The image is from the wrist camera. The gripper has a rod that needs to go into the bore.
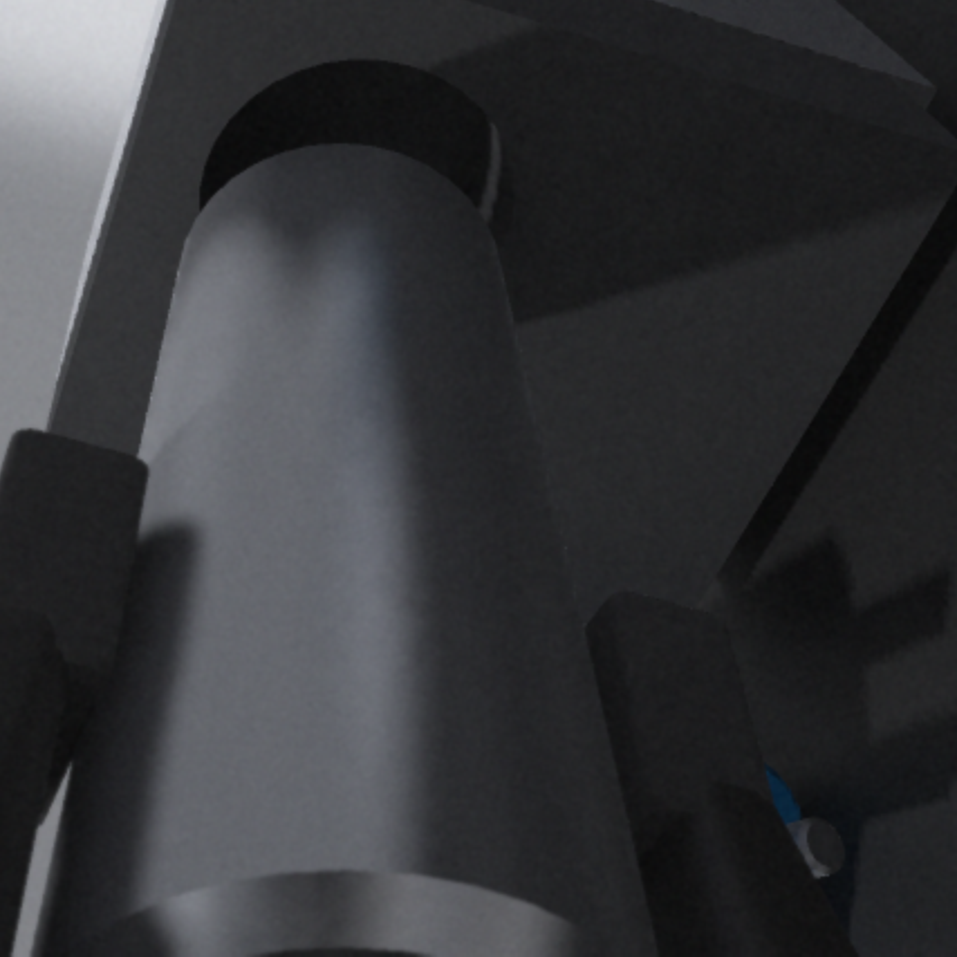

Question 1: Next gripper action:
Tilt the rod's tail end 3° right, pivoting on its tip. Move the rod 2.6 mm right and 4.7 mm closer to the camera. Then slide it straight in.
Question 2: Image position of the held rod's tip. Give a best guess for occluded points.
(339, 280)
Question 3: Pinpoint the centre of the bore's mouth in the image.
(357, 205)
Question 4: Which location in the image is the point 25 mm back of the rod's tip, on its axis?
(340, 436)
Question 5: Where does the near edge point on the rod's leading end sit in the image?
(324, 154)
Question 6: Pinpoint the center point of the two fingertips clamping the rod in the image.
(341, 606)
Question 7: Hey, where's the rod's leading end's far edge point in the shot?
(353, 393)
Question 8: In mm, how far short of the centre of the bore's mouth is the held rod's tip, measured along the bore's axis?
6.2 mm
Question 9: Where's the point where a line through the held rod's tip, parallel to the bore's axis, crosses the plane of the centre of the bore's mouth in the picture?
(336, 248)
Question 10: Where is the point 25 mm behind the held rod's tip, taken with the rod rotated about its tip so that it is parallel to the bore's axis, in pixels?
(356, 442)
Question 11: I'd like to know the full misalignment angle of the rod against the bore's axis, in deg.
3
